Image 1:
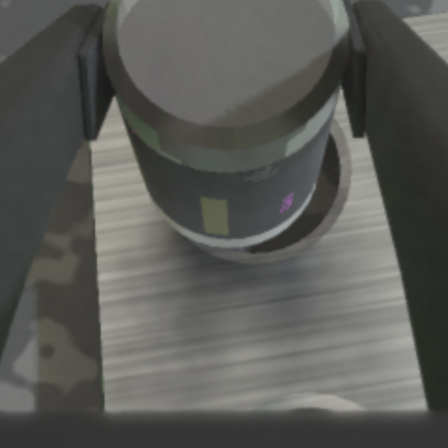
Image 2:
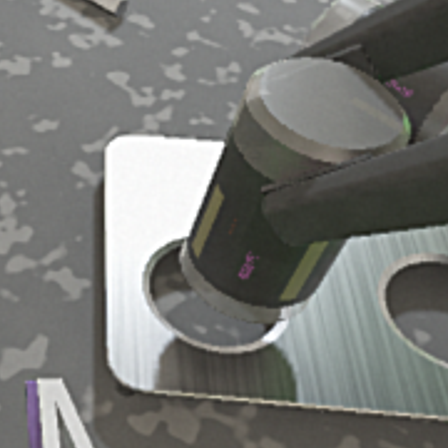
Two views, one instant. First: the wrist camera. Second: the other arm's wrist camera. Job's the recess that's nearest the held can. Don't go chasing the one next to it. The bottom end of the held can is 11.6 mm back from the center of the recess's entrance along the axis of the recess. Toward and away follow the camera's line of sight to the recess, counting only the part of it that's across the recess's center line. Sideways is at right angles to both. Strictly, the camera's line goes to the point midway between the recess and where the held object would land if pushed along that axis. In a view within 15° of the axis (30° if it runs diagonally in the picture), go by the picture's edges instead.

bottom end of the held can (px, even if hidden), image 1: (230, 161)
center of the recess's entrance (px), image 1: (254, 164)
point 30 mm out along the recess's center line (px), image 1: (252, 94)
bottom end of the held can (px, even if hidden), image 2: (243, 275)
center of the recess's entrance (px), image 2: (215, 289)
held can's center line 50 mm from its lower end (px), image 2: (328, 105)
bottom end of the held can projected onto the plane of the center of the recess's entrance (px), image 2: (230, 305)
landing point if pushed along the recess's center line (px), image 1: (232, 184)

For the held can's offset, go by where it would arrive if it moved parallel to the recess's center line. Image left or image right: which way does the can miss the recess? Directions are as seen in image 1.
Image left

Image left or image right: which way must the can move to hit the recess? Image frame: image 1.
Image right

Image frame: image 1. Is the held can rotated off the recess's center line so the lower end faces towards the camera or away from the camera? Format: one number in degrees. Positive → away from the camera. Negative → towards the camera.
+3

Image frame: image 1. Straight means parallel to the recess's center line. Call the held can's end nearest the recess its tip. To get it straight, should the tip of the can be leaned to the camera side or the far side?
Lean it 3° to the camera side.

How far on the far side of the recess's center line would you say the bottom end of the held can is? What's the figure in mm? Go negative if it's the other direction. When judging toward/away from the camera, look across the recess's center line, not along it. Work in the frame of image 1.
-3.6

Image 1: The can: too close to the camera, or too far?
Too close

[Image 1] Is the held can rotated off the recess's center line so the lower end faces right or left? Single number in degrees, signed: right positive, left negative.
-1

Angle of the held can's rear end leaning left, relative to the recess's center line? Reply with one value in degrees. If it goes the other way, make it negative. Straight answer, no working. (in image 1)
-1

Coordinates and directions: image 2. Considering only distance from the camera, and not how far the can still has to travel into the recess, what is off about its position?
It is too close to the camera

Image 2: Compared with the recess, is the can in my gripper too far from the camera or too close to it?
It's too close to the camera.

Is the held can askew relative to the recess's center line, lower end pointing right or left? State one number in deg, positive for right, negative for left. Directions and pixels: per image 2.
-2

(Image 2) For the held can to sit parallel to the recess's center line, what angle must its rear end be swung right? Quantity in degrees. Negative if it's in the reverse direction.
-2
